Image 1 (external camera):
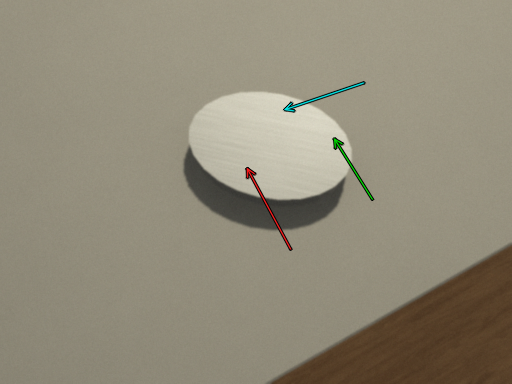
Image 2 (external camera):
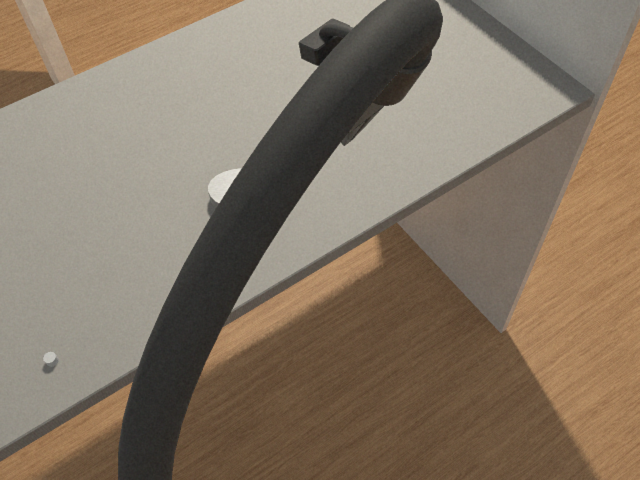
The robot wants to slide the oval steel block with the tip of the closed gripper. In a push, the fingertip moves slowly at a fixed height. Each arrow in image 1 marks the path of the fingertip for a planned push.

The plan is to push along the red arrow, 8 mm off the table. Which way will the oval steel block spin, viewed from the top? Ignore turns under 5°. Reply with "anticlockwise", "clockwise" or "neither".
clockwise
